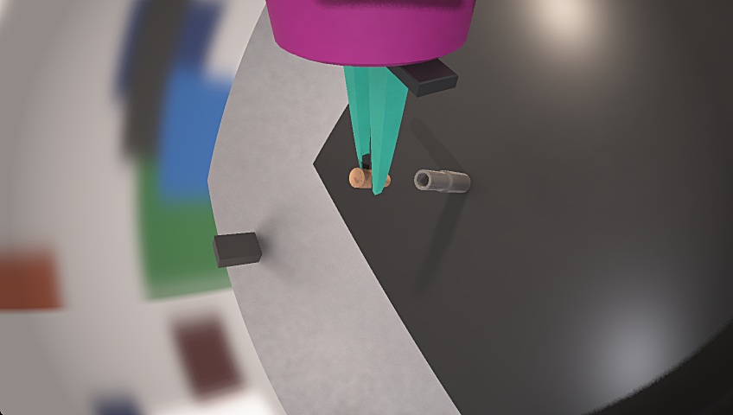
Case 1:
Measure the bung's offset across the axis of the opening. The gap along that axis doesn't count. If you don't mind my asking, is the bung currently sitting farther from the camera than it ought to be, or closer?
farther

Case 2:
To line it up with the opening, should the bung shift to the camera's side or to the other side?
the camera's side

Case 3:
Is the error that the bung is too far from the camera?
Yes

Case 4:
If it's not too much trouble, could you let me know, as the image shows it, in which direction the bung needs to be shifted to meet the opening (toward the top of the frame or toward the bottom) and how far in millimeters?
Toward the top of the frame, 2.6 mm

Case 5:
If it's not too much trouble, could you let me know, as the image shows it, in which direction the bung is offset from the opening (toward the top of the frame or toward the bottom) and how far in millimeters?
Toward the bottom of the frame, 2.6 mm

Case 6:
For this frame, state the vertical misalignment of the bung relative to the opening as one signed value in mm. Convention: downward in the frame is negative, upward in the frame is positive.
-2.6 mm

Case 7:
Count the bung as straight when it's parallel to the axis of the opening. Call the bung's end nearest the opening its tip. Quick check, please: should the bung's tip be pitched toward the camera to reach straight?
Yes

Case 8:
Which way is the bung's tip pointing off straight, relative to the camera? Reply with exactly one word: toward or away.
away

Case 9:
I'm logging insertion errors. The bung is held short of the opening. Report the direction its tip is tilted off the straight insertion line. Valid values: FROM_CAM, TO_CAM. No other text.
FROM_CAM
